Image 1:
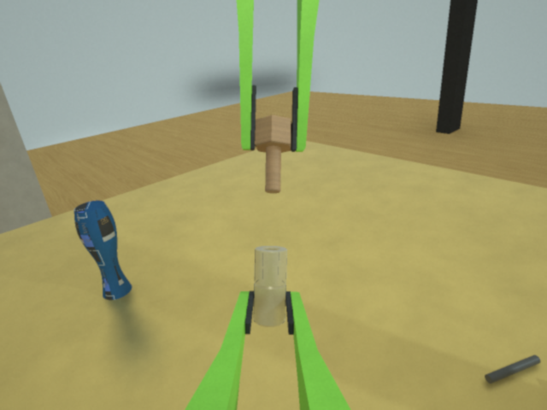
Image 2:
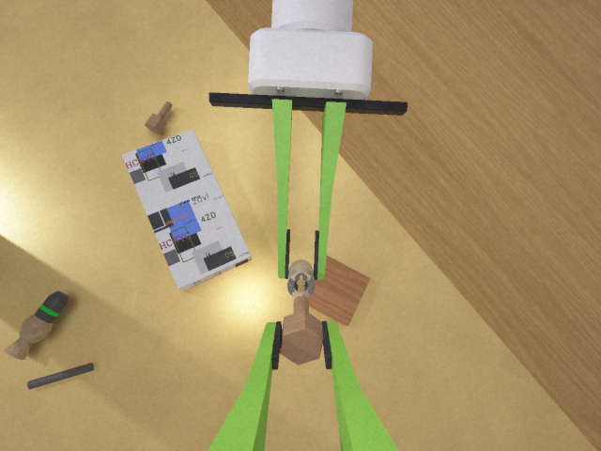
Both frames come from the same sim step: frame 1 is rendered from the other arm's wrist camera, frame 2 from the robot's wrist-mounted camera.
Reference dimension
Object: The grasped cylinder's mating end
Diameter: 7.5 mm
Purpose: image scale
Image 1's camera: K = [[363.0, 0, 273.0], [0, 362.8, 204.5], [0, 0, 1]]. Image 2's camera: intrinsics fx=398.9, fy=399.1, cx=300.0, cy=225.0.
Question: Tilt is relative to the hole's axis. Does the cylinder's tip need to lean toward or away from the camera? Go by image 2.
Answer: It needs to lean away from the camera.
